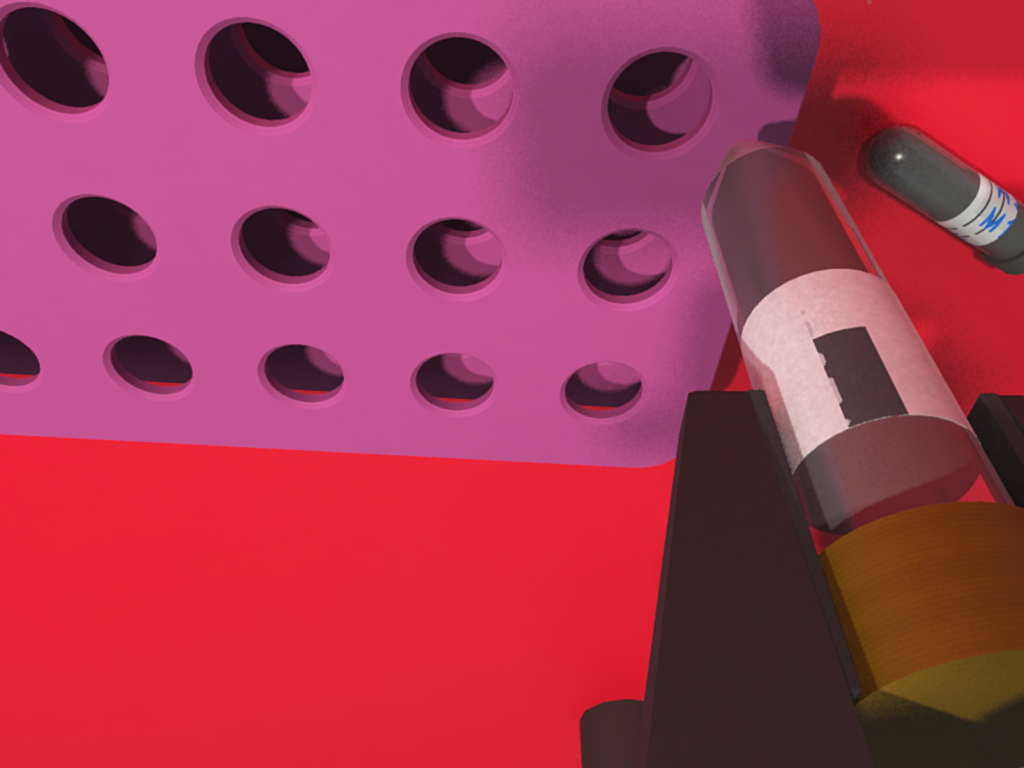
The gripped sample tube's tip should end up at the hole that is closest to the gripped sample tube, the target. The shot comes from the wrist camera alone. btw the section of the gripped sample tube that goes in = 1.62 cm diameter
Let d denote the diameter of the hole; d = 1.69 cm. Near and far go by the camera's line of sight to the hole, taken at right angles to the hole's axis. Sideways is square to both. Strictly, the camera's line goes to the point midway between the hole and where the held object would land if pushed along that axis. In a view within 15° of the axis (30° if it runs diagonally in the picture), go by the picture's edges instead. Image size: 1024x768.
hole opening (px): [660, 107]
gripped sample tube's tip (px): [741, 151]
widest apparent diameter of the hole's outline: 110 px
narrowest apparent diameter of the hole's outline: 96 px
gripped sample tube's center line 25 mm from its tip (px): [784, 250]
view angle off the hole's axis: 26 degrees
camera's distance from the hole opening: 13.9 cm
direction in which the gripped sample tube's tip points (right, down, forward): [0.01, -0.68, 0.73]
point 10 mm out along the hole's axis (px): [668, 135]
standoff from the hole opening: 19.3 mm
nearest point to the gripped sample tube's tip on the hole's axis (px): [676, 165]
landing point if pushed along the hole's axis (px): [718, 94]
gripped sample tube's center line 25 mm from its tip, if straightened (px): [782, 250]
